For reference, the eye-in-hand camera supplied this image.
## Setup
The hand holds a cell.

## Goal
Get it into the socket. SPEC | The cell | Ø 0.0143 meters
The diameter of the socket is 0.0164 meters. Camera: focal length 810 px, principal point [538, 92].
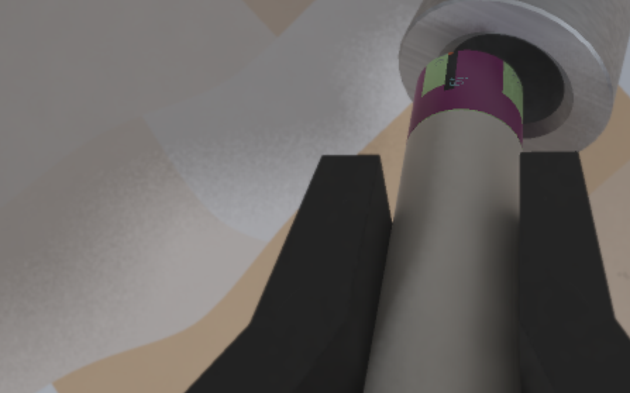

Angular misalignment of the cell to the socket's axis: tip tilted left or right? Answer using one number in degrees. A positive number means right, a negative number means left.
-11

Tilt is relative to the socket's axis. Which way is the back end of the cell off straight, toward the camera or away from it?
Toward the camera, by 9°.

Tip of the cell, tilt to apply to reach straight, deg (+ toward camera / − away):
9°

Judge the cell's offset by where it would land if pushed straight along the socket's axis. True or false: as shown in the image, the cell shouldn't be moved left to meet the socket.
True

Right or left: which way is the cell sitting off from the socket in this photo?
left

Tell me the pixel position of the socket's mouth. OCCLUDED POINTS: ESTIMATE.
[503, 88]

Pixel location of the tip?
[469, 91]

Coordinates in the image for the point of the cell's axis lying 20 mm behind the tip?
[460, 199]

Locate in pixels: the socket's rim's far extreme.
[487, 125]

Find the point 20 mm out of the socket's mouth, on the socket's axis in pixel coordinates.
[459, 200]

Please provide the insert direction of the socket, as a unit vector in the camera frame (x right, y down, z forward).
[0.23, -0.67, 0.71]

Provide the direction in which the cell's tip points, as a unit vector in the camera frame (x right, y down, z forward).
[-0.01, -0.62, 0.78]

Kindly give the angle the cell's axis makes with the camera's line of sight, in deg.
38

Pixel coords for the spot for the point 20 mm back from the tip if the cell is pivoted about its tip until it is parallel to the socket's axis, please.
[420, 205]

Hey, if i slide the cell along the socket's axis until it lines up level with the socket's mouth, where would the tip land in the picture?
[473, 81]
